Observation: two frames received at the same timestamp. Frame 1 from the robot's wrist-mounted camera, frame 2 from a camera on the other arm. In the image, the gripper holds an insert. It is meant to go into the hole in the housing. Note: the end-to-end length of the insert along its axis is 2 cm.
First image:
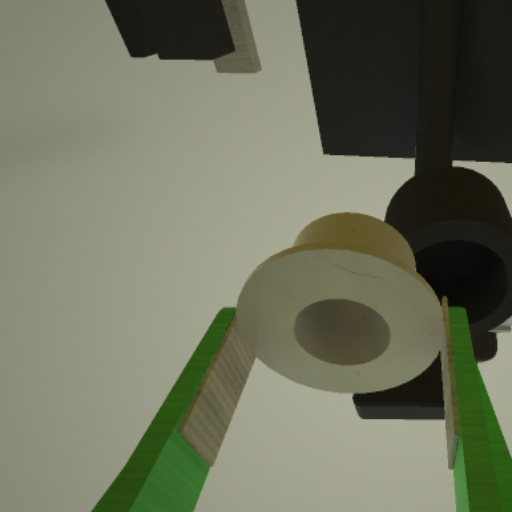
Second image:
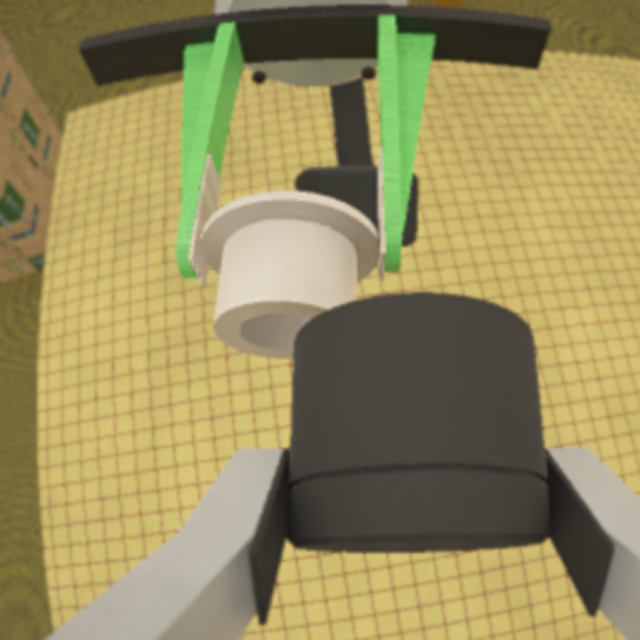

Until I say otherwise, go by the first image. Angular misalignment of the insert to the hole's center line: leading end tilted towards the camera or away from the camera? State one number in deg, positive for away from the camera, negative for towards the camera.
-1

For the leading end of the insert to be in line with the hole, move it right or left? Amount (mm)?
right, 24.3 mm

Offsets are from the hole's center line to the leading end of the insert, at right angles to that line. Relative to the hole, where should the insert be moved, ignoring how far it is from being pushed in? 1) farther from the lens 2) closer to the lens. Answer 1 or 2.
1

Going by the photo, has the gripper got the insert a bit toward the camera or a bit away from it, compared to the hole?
A bit toward the camera, 12.3 mm.

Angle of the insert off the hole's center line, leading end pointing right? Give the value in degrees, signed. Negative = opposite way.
-1
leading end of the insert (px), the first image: (353, 269)
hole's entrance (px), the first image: (452, 288)
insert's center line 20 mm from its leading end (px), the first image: (342, 333)
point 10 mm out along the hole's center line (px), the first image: (456, 313)
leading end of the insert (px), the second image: (284, 333)
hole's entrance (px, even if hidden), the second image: (414, 350)
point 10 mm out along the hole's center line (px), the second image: (411, 297)
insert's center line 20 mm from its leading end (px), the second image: (290, 248)
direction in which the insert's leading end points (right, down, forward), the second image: [-0.01, 0.97, -0.23]
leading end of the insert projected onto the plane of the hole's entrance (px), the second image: (282, 377)
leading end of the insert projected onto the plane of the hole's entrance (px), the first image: (358, 247)
